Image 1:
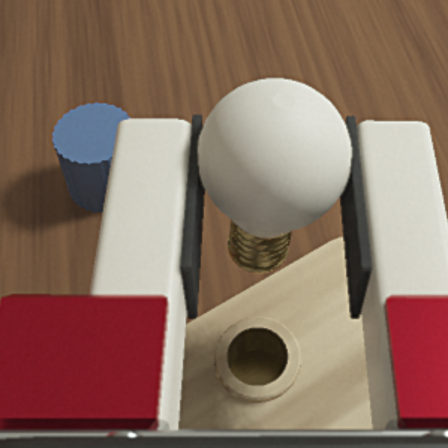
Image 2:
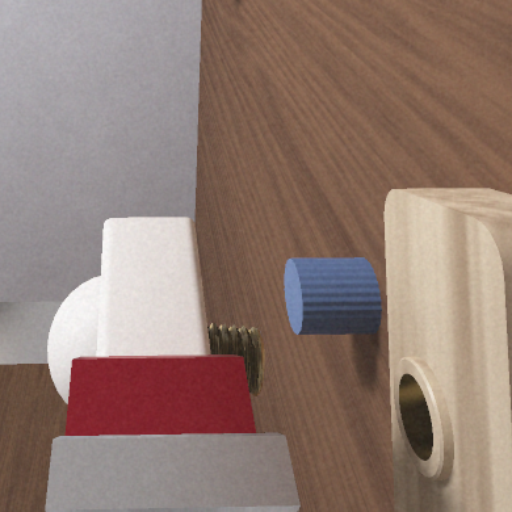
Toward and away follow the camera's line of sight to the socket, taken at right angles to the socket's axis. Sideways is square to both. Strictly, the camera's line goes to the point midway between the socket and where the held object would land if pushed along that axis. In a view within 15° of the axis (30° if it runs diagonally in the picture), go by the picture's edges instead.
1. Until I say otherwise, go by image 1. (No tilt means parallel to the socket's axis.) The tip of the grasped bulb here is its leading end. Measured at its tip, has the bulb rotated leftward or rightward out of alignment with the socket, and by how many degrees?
Leftward, 6°
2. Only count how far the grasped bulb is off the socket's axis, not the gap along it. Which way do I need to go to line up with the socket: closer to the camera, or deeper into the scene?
Closer to the camera.
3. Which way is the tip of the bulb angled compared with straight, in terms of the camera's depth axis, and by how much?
Toward the camera, 4°
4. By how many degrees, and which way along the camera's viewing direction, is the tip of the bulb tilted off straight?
4° toward the camera
